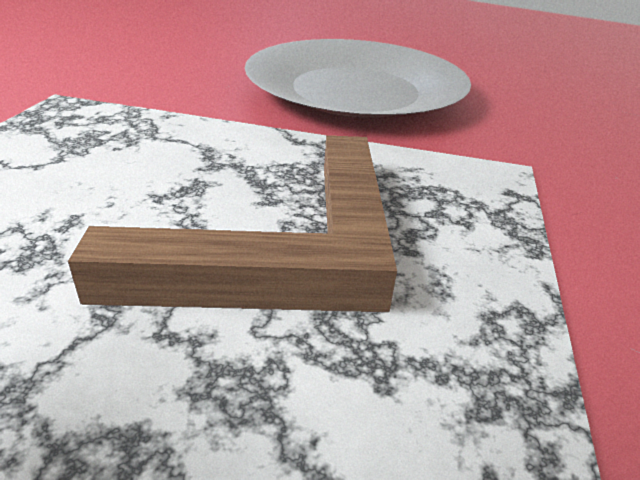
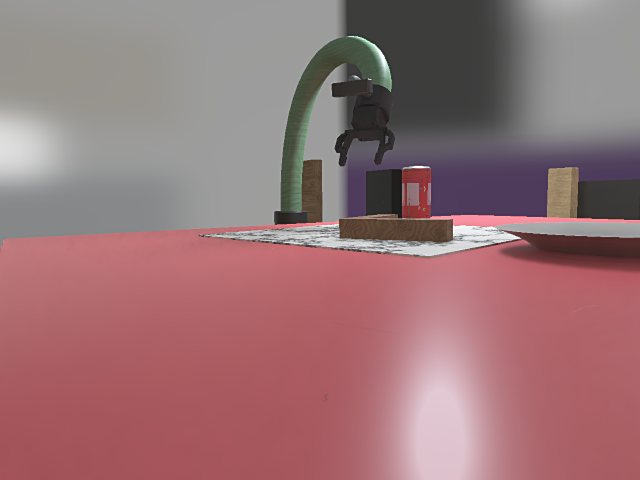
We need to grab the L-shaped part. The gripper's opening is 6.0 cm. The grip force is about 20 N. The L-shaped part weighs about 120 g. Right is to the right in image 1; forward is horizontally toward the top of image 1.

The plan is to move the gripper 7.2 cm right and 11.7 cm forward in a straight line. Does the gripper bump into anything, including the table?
No.
